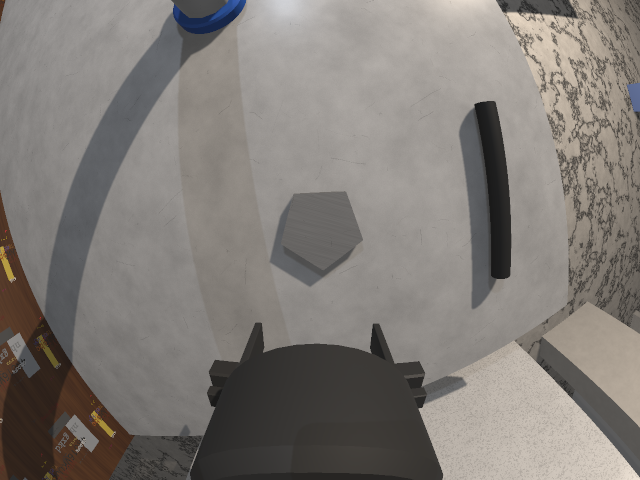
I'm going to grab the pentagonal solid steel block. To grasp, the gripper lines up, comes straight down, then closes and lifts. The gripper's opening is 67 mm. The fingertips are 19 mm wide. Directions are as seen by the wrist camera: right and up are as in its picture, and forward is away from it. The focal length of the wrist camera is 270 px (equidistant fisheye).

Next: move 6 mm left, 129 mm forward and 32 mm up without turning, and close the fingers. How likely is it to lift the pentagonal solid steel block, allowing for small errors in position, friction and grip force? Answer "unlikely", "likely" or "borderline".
unlikely

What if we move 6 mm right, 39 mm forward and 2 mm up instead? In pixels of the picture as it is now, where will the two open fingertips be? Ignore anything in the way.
[281, 315] and [369, 315]

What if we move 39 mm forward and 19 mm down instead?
[274, 341] and [360, 341]

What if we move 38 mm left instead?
[207, 330] and [310, 336]

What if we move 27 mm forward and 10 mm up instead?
[270, 308] and [364, 309]
